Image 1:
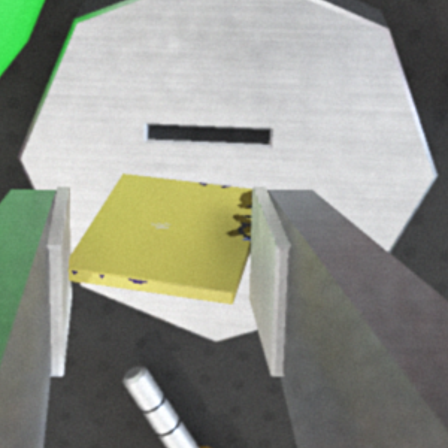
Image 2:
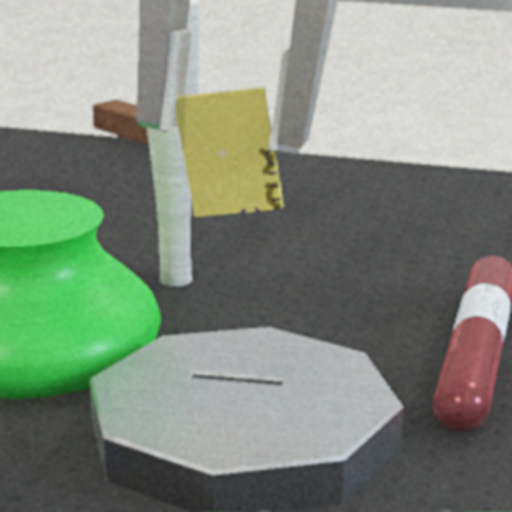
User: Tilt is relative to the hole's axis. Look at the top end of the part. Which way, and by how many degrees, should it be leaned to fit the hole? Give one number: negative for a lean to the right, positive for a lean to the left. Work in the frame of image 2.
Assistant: -9°
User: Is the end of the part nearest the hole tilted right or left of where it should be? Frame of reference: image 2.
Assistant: right
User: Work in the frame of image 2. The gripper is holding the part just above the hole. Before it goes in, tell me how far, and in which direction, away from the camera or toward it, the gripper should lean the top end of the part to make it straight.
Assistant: 2 degrees, toward the camera
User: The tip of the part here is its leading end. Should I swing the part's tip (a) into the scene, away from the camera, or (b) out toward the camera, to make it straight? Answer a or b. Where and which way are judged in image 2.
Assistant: a
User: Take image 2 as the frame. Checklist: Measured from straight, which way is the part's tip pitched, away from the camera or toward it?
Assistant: The tip is pitched 2° toward the camera.
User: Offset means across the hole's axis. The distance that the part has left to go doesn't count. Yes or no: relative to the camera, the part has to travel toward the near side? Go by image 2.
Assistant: Yes
